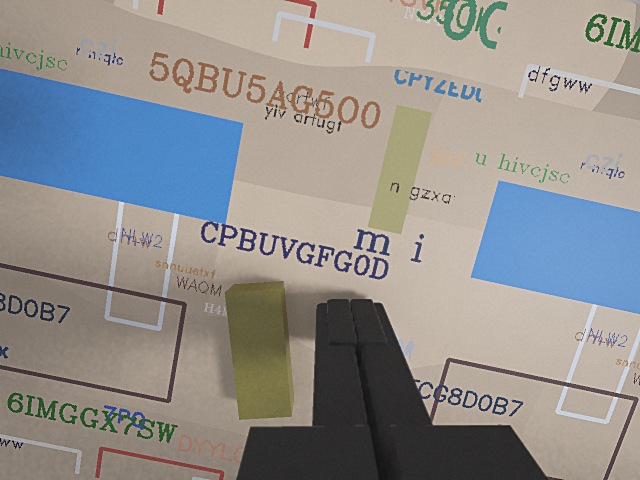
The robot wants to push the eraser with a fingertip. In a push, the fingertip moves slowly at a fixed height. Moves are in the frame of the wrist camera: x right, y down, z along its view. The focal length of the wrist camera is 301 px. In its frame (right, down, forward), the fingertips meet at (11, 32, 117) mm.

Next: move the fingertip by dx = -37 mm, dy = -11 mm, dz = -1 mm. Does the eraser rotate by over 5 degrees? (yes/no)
yes

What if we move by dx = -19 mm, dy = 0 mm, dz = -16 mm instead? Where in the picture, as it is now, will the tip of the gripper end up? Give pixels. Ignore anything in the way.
(297, 335)

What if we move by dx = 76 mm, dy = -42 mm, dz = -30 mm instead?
(624, 204)
